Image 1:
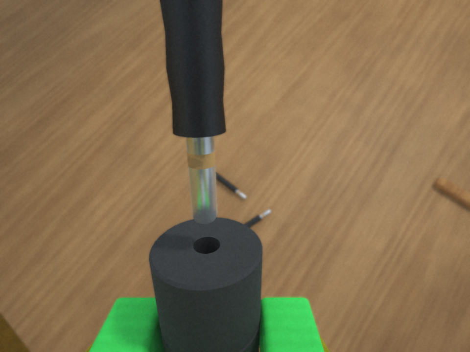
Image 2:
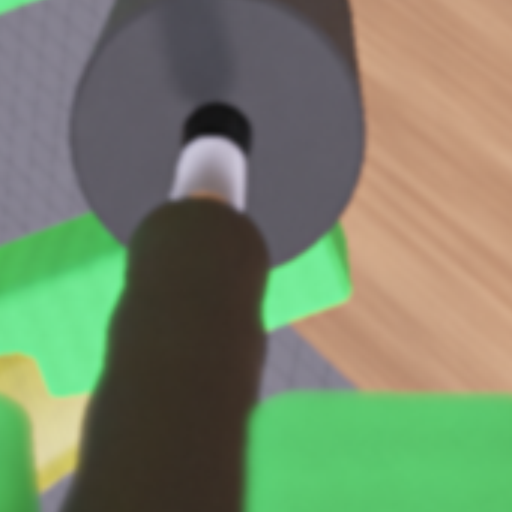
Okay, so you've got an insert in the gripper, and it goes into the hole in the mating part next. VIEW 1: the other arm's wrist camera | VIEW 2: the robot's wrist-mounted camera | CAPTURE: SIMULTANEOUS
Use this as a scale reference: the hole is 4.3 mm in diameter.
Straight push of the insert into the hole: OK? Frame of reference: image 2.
Yes. It's lined up and straight, so guide it straight in.
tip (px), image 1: [205, 218]
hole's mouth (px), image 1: [206, 244]
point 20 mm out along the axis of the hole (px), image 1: [198, 116]
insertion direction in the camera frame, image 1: [0.01, 0.93, 0.38]
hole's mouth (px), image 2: [217, 137]
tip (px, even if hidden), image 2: [212, 167]
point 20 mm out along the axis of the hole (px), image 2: [194, 284]
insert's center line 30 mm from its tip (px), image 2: [168, 459]
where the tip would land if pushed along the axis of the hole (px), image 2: [217, 137]
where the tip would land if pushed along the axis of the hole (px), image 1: [206, 244]
